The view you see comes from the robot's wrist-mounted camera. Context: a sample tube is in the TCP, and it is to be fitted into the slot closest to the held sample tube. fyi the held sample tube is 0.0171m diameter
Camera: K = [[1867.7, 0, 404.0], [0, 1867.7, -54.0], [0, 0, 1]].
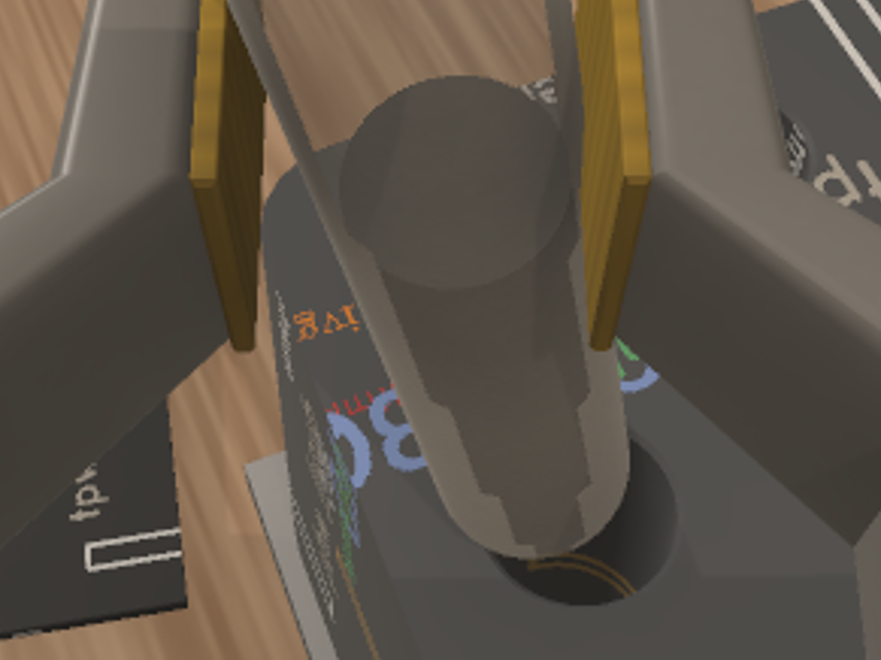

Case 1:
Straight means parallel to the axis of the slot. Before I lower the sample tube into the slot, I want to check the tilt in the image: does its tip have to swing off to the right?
No
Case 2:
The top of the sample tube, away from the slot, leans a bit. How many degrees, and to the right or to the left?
5.8° to the left
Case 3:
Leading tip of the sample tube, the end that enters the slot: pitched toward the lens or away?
Away
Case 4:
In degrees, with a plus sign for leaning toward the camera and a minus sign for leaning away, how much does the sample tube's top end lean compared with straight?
+11.8°
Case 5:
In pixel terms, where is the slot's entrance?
(579, 507)
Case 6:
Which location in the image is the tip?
(532, 462)
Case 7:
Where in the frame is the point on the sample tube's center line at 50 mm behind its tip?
(469, 231)
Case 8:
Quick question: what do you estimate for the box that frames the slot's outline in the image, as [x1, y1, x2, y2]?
[481, 419, 678, 602]
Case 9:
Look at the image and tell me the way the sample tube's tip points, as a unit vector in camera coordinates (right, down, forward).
[0.14, 0.53, 0.83]
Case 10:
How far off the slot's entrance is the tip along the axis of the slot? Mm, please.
8.2 mm
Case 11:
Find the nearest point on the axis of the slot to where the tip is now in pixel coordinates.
(584, 464)
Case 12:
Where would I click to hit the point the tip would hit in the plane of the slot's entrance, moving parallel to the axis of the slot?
(528, 506)
